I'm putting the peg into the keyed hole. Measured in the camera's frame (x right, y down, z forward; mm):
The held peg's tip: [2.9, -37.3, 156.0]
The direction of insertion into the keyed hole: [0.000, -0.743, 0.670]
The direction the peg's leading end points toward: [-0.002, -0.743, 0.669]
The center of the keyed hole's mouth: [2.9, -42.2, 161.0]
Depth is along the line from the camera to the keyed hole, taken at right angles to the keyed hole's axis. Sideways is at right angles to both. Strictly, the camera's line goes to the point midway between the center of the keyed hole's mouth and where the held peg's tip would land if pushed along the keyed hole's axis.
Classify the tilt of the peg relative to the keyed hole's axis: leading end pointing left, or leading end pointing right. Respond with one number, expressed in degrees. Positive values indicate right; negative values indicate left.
0
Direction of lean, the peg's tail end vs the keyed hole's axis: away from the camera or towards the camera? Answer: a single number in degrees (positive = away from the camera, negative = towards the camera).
0
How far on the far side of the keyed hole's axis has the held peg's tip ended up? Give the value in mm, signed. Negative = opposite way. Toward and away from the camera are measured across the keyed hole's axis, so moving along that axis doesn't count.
-0.4
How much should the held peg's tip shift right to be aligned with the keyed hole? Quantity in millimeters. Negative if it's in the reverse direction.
0.0
